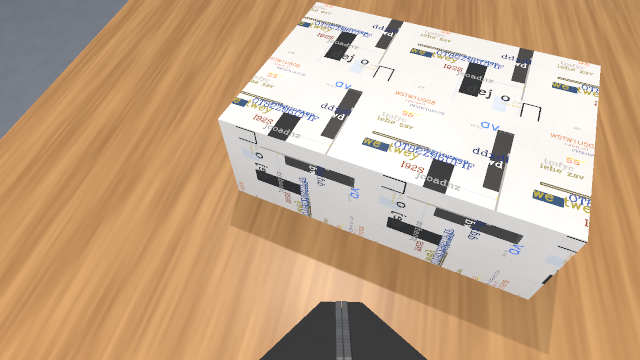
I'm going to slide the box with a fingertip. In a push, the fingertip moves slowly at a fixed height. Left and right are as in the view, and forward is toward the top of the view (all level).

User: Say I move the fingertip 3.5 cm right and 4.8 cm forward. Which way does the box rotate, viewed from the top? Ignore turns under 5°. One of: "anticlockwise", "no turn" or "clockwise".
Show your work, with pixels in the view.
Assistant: The push goes from (341, 320) to (428, 195).
In the view, it goes mostly up.
The center of mass is at (409, 131). Projected to the push's height, it's at (406, 143).
The push's line passes right of the center of mass.
Pushing up, right of the center of mass, turns it counterclockwise.
Answer: anticlockwise
